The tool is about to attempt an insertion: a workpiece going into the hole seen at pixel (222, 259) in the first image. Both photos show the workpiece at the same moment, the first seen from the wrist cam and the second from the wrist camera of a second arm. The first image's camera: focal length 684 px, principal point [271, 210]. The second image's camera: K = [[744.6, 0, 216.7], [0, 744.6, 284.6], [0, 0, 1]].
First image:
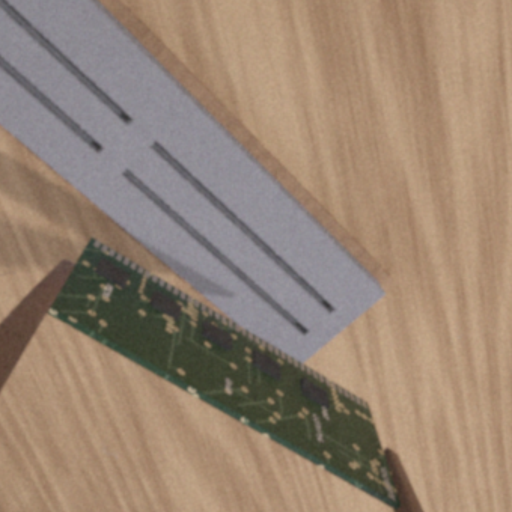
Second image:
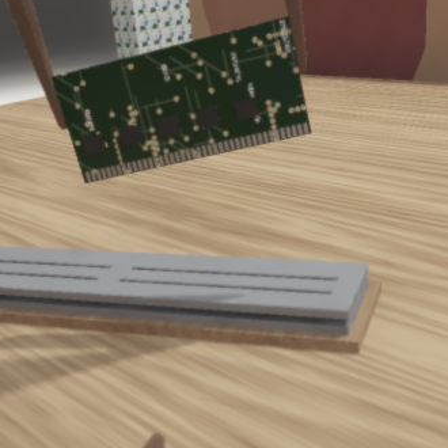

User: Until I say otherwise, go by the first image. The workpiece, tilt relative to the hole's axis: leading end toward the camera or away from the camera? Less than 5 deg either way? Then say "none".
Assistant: Away
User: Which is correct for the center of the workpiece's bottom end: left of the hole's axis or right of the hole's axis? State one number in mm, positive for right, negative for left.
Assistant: 0
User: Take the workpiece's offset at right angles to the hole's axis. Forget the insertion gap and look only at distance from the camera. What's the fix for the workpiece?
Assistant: Move it away from the camera.
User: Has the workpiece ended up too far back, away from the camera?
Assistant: No
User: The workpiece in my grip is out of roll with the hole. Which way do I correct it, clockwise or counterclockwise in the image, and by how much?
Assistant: Clockwise, by 13°.
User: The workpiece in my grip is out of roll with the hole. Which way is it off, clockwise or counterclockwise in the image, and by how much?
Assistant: Counterclockwise, by 13°.
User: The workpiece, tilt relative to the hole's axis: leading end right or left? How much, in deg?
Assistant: 5 deg right
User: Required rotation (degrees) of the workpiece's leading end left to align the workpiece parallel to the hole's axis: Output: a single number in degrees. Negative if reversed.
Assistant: 5
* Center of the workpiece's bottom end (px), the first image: [234, 325]
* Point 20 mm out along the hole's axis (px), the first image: [229, 290]
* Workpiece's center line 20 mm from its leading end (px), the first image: [234, 366]
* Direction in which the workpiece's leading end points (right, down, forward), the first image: [-0.05, -0.30, 0.95]
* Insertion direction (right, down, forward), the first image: [-0.16, -0.40, 0.90]
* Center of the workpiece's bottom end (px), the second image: [194, 158]
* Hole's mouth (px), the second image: [218, 285]
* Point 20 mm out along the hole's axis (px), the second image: [213, 235]
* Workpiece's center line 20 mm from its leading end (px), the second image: [180, 102]
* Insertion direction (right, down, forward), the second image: [0.09, 0.91, 0.40]
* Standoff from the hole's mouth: 47 mm
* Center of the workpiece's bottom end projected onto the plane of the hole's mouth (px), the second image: [207, 281]
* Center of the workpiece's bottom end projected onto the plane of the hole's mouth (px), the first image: [217, 242]
